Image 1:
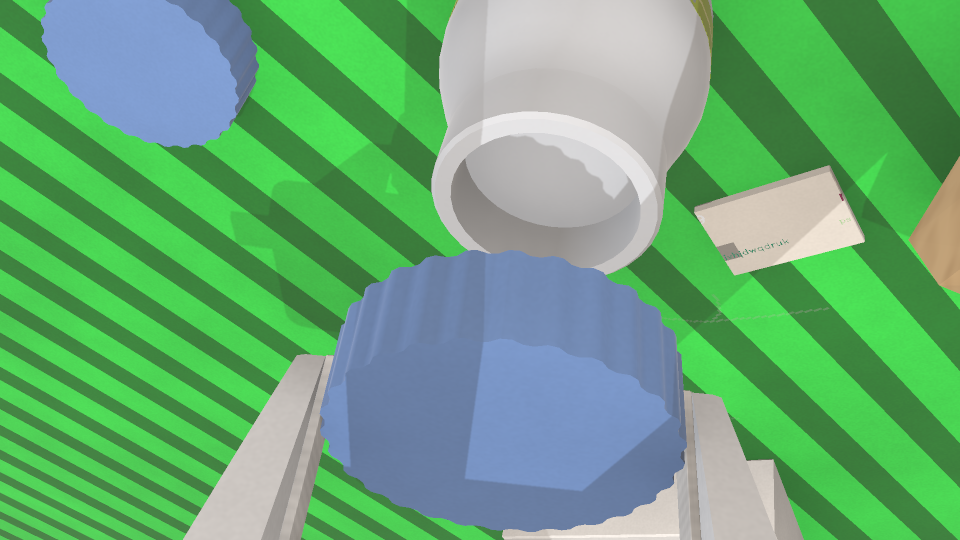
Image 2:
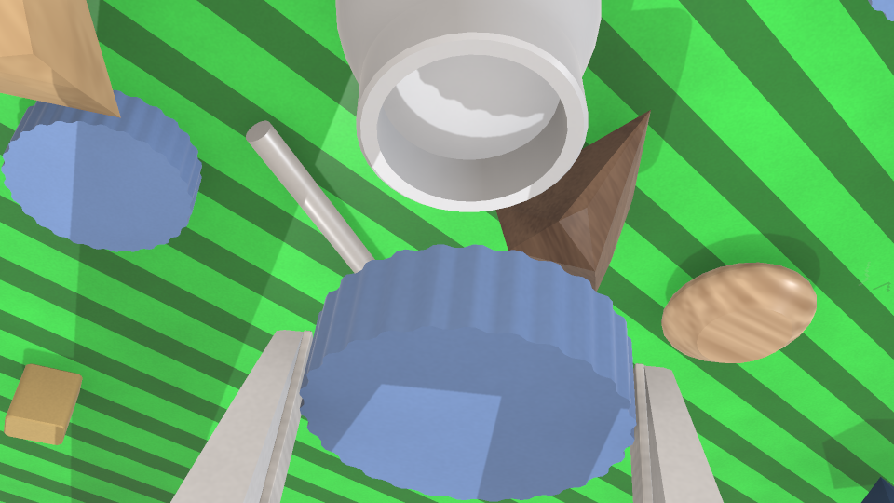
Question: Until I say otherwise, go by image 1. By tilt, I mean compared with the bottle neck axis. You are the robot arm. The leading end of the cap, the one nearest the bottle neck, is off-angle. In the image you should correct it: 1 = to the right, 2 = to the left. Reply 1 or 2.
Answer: 1
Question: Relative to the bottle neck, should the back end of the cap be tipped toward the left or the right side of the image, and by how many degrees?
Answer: Toward the left side, 5.6 degrees
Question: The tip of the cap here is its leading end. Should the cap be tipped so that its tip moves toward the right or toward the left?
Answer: Its tip should move toward the right.
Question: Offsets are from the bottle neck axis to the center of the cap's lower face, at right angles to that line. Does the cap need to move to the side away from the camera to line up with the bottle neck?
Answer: Yes
